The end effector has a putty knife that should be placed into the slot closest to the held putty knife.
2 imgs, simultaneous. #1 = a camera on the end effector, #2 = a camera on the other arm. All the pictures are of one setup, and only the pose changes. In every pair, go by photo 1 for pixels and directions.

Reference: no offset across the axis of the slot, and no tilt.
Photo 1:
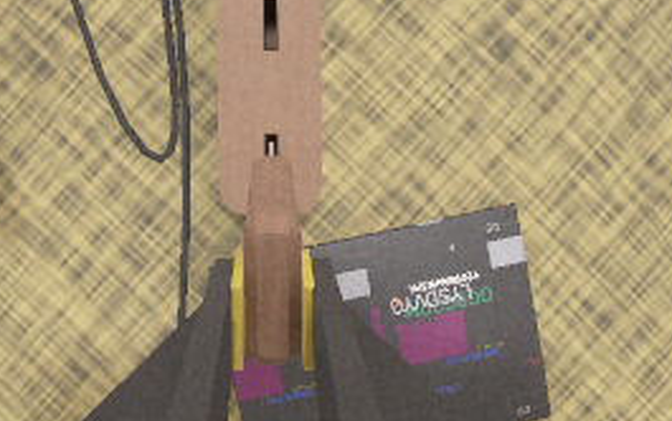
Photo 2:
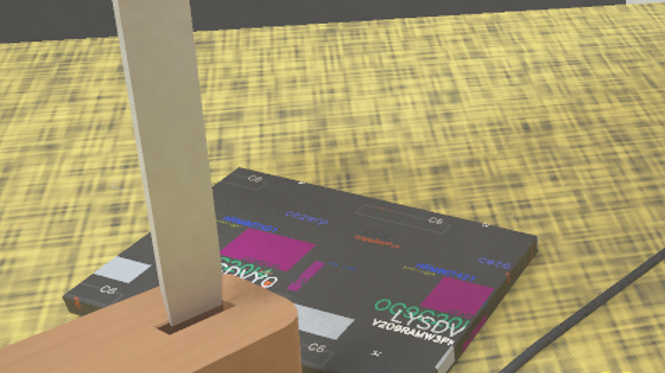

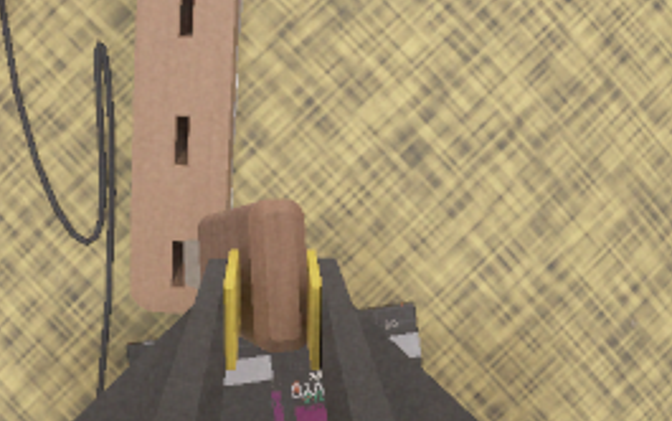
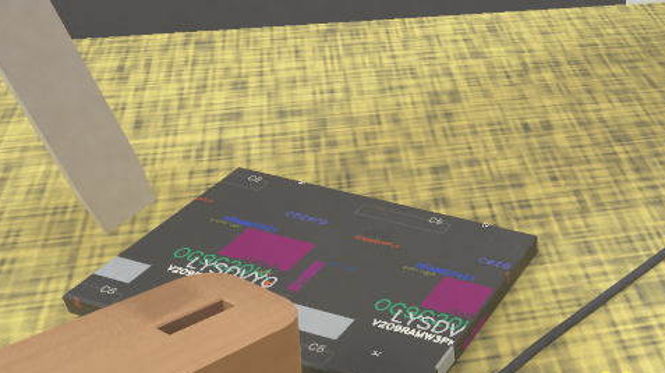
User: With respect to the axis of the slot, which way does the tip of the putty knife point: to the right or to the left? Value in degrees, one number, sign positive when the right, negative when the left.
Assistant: -6
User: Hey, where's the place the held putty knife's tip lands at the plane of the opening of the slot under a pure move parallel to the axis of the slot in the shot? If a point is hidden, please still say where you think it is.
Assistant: [191, 243]

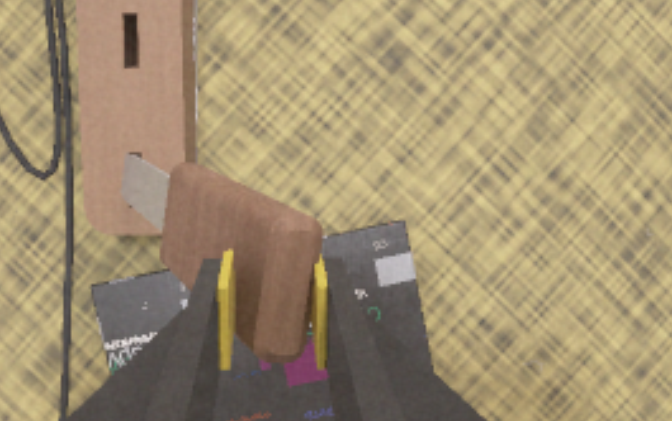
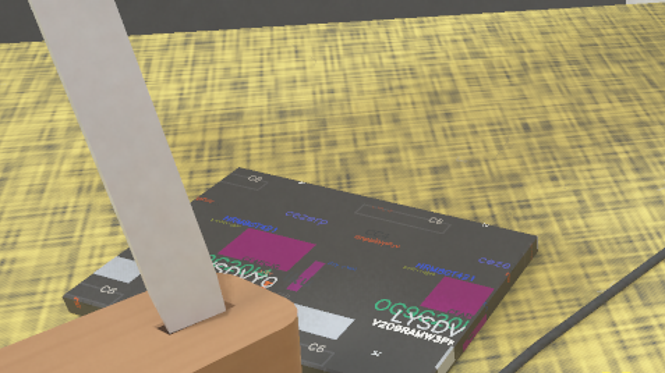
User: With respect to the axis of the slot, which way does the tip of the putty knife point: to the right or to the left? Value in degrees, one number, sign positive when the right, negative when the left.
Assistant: -19
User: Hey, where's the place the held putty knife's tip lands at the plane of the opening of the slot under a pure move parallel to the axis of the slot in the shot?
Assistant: [124, 173]

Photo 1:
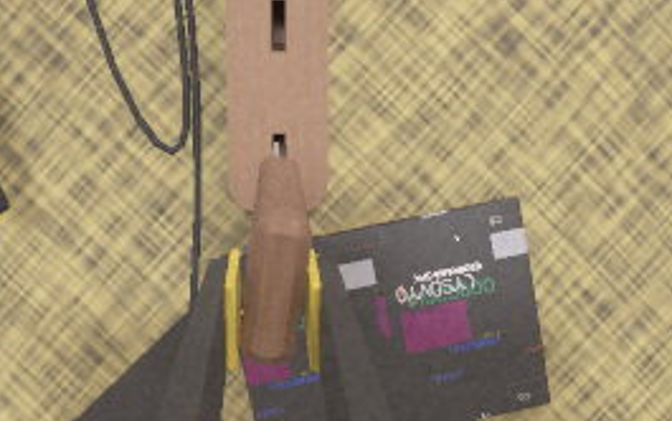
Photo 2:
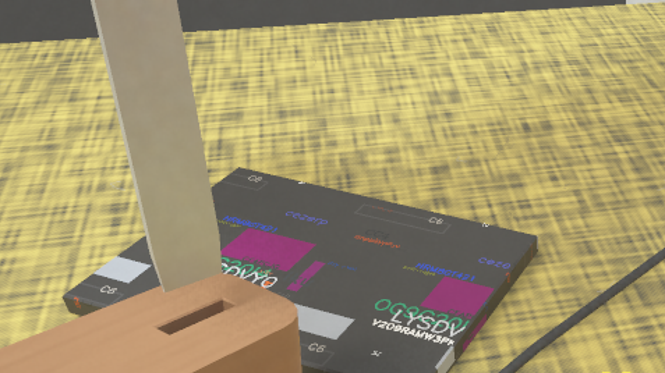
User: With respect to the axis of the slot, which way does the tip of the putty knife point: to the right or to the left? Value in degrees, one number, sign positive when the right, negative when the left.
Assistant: -1
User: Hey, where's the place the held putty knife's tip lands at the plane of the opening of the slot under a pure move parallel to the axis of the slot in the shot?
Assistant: [273, 155]

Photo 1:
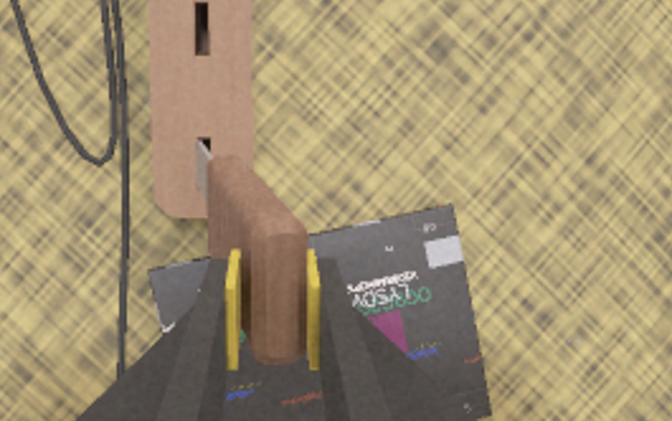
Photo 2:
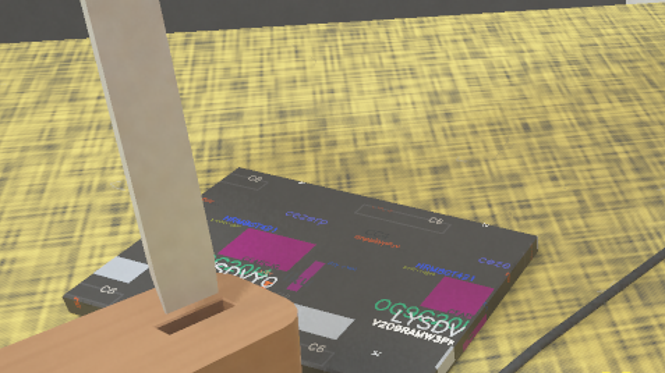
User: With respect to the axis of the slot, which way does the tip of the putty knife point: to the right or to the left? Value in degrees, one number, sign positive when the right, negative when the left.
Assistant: -8
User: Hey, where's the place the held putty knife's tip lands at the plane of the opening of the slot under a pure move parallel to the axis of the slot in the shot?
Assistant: [197, 157]

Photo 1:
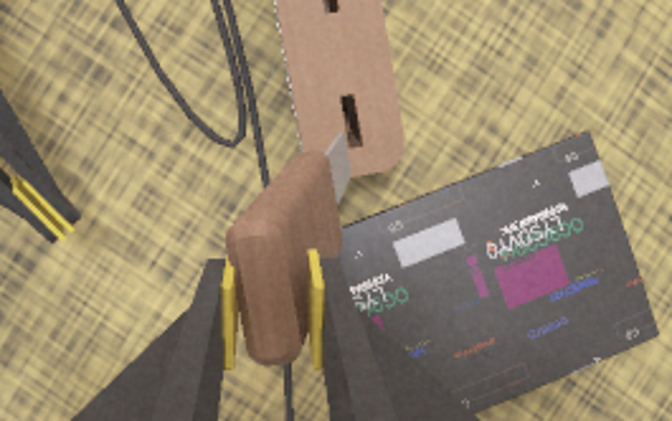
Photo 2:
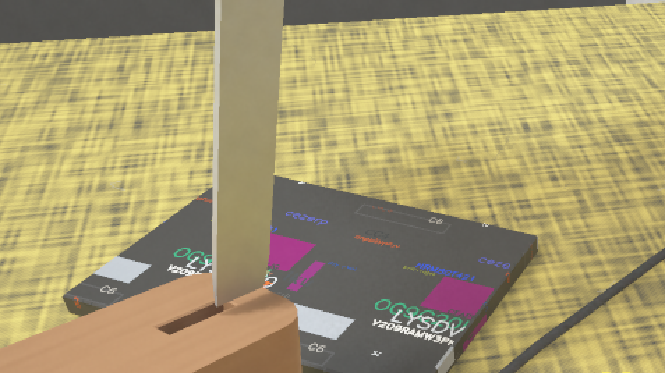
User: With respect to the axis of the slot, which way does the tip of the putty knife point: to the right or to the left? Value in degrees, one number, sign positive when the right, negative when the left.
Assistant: 10
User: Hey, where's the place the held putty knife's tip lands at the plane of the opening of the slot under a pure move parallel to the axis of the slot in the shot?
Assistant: [346, 150]
